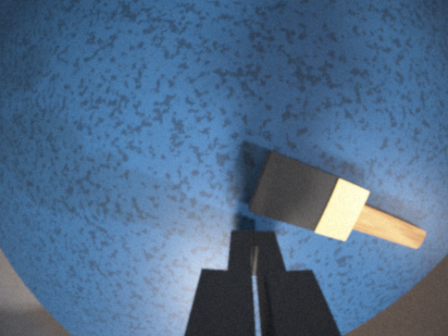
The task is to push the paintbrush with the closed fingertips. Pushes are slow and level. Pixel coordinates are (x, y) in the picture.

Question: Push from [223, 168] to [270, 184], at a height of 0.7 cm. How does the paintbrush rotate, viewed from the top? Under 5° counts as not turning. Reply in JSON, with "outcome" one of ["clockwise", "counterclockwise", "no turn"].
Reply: {"outcome": "no turn"}
